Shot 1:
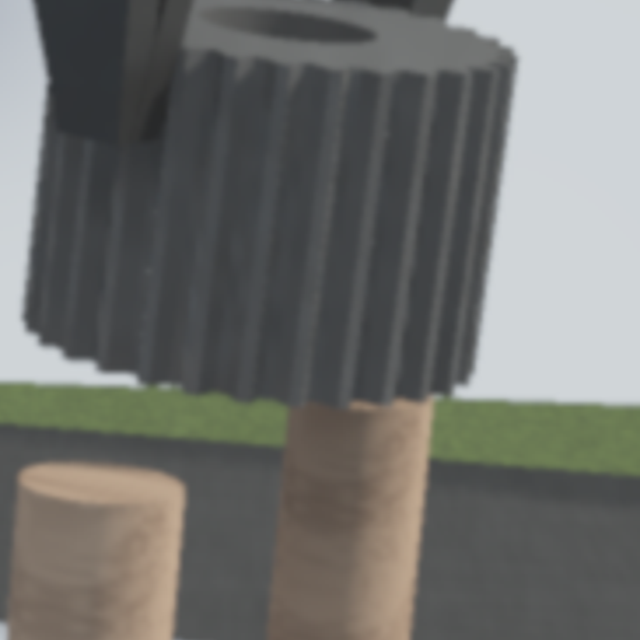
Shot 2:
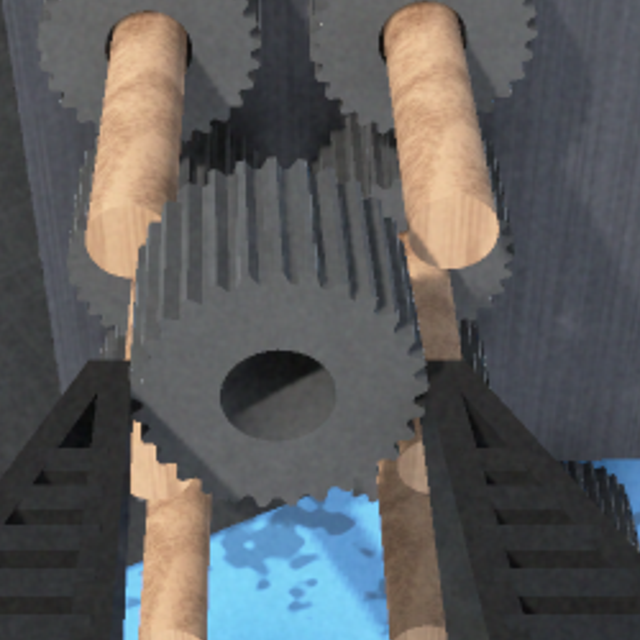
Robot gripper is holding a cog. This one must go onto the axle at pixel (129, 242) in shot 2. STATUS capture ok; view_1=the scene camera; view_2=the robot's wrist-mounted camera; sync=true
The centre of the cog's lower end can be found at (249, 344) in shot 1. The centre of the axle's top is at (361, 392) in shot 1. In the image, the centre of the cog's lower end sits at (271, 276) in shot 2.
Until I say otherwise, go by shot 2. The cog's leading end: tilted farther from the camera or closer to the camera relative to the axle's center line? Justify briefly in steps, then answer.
If it were straight, the cog would be seen about 37° from end-on
It's seen about 34° from end-on
Its rear end leans 37 - 34 = 3° closer to the camera, so its leading end points farther from the camera
Final answer: Farther

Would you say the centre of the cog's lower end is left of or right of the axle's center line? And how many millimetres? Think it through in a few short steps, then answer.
Leading end at (271, 276), axle at (129, 242)
Gap along the axis ≈ 5.3 mm
Pushed straight on, it lands at (270, 246)
Its miss has a component of 141.1 px right
Scale that way ≈ 9.18 px/mm
Offset = 141.1 / 9.18 = 15.4 mm
Final answer: 15.4 mm right
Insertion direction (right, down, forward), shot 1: [-0.10, 0.97, 0.20]
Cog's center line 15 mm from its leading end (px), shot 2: (276, 361)
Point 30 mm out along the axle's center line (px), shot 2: (111, 429)
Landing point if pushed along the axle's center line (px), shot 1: (241, 425)
